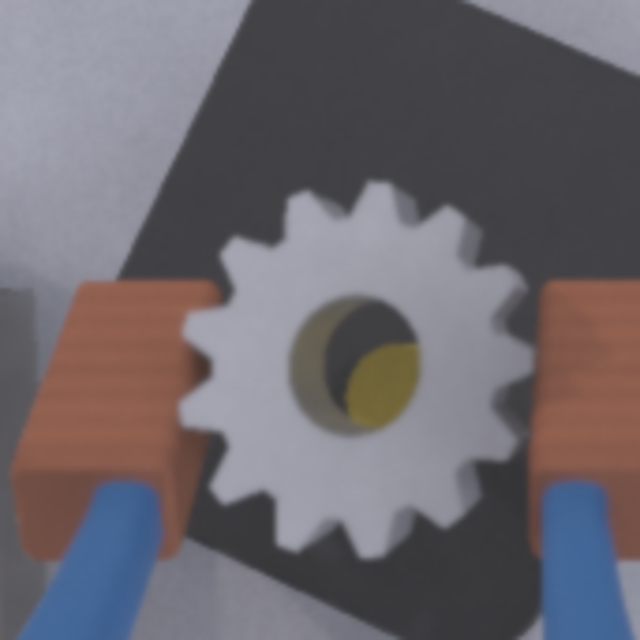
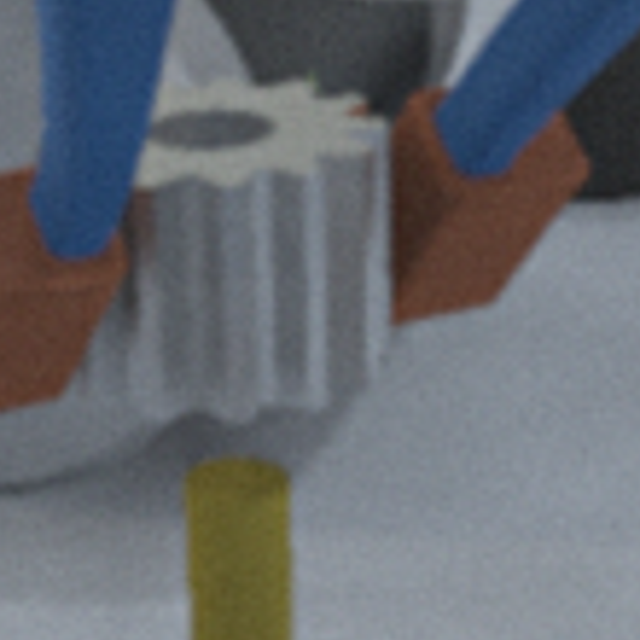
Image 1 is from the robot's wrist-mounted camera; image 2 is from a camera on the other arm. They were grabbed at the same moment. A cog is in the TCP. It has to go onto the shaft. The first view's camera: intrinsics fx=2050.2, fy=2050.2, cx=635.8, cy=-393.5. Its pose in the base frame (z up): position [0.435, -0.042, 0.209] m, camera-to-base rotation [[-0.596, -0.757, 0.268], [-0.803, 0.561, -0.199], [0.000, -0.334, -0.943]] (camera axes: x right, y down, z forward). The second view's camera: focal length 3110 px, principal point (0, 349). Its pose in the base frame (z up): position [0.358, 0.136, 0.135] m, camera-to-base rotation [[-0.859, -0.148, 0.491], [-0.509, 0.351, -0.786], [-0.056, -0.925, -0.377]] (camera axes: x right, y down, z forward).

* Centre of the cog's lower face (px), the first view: (383, 363)
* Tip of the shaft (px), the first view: (394, 395)
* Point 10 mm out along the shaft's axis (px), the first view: (378, 399)
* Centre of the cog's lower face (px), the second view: (217, 355)
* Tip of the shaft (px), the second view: (237, 478)
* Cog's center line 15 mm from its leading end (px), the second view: (209, 132)
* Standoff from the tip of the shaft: 7.7 mm
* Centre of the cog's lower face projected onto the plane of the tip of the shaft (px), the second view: (221, 466)
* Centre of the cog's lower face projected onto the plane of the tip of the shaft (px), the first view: (395, 361)

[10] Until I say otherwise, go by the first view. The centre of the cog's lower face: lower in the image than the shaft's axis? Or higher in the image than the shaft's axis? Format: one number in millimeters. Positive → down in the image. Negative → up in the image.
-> -2.3

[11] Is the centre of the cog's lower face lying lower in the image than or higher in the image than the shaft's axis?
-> Higher
